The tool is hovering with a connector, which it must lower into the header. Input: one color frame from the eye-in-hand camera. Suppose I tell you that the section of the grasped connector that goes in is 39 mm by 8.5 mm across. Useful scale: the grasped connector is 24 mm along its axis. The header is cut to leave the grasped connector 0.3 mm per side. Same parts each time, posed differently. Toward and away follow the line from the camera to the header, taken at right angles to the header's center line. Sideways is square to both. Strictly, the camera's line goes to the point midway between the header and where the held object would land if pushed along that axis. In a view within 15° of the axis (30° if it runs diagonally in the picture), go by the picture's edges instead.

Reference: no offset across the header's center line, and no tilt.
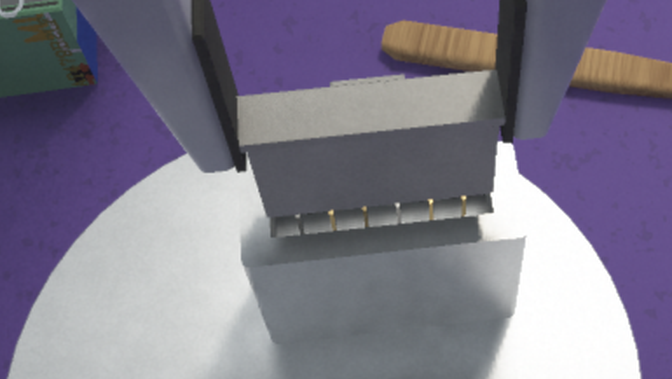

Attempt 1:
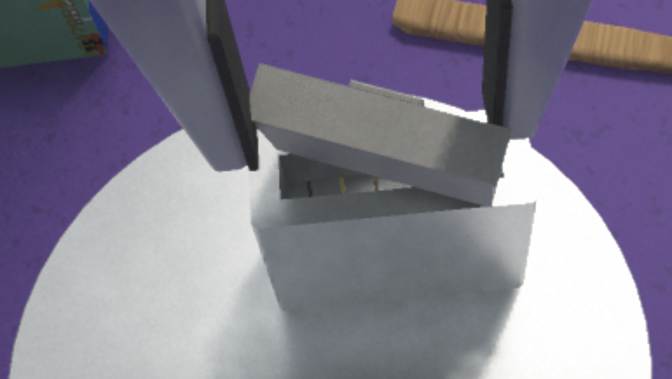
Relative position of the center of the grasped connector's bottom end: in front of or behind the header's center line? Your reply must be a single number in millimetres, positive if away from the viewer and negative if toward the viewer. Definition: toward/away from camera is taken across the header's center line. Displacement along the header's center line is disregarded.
0.0
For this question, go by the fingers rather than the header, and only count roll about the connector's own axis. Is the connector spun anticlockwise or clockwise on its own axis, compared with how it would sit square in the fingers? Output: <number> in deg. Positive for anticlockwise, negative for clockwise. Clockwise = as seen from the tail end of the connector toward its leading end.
-22
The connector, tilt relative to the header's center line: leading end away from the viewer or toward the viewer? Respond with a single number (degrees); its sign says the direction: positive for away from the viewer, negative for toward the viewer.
19
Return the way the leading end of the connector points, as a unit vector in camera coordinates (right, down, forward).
[0.04, 0.15, 0.99]

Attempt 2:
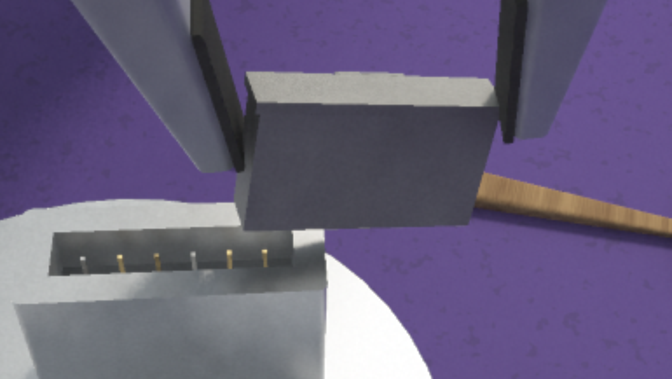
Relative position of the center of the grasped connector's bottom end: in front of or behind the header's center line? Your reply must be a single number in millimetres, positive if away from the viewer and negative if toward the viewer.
0.9
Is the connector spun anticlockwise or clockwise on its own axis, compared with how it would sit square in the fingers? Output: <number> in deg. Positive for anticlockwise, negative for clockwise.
13
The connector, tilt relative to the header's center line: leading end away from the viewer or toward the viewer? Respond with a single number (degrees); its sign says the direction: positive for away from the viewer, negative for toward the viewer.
-14
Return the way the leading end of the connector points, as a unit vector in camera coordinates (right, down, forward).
[-0.21, 0.80, 0.56]

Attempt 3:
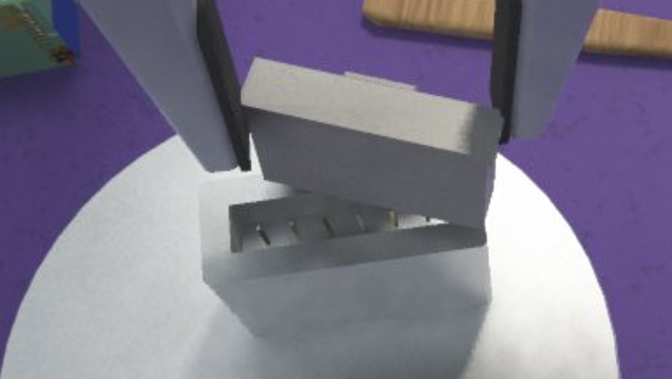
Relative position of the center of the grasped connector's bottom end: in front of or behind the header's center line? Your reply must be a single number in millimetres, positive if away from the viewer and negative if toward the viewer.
0.2
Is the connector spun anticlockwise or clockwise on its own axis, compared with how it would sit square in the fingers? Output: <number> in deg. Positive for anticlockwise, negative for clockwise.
-21
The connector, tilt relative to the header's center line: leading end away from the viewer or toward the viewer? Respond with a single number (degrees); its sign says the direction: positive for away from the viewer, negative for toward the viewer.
-5
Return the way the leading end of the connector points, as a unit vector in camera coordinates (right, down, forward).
[0.01, 0.47, 0.89]

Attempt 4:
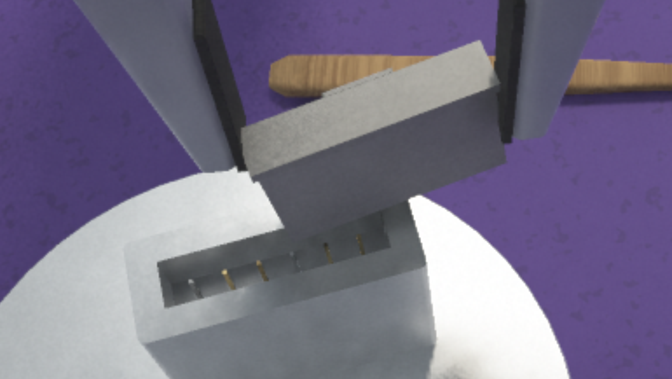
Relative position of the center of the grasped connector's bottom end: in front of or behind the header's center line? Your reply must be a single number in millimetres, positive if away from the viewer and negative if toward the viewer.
4.7
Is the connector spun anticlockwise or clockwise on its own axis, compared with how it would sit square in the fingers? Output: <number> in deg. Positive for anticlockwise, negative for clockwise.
13
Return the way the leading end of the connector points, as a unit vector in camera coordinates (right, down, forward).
[0.13, 0.46, 0.88]

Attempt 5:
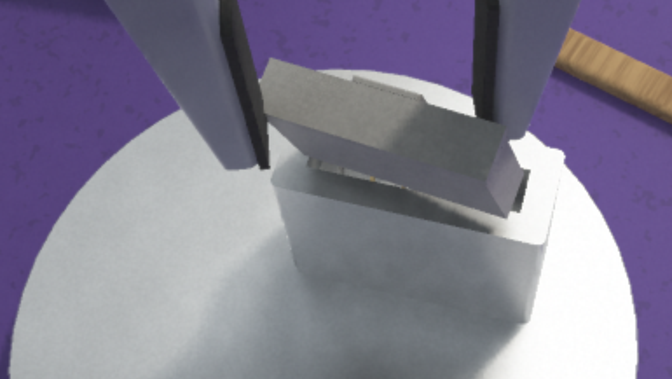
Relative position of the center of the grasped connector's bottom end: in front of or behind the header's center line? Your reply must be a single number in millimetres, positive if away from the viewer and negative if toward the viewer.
-2.8
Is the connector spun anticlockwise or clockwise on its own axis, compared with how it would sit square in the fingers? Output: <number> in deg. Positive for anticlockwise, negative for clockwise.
-28
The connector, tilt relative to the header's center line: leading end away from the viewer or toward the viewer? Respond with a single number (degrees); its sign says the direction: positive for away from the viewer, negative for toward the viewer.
12
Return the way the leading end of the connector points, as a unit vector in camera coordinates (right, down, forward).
[0.22, 0.25, 0.94]

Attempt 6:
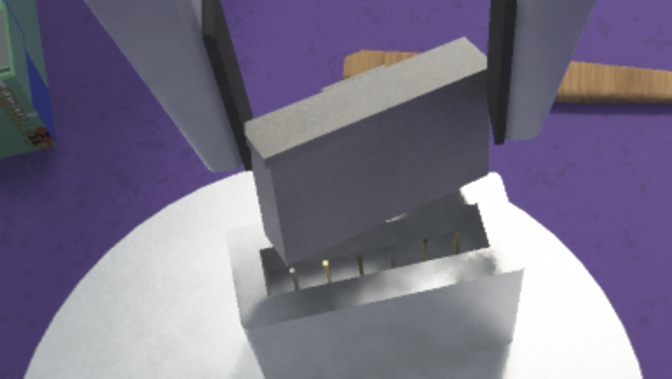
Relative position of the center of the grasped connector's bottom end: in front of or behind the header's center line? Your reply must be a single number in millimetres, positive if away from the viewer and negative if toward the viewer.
3.7
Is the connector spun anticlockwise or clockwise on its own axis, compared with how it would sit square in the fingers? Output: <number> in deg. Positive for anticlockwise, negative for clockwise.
25
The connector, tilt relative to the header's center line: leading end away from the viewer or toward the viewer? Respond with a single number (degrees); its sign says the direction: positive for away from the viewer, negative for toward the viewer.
-17
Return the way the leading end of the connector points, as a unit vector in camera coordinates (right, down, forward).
[0.02, 0.70, 0.71]

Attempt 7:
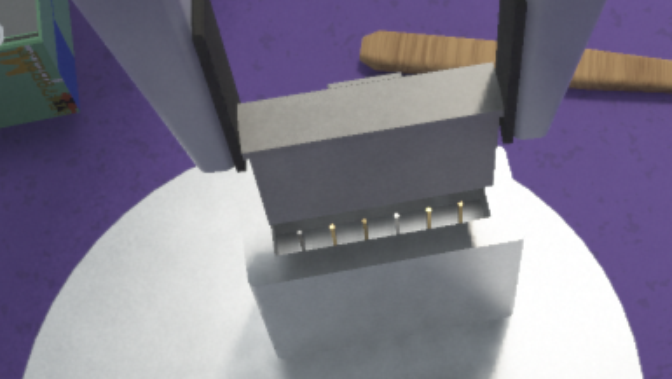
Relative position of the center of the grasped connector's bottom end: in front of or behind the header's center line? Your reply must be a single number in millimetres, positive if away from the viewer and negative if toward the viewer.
-0.1
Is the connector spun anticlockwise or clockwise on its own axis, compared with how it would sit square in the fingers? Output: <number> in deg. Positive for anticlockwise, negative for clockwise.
4
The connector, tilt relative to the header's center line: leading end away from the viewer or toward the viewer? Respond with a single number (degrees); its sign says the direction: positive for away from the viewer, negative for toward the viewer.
-1
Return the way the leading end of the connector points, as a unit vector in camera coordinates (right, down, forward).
[0.01, 0.47, 0.88]
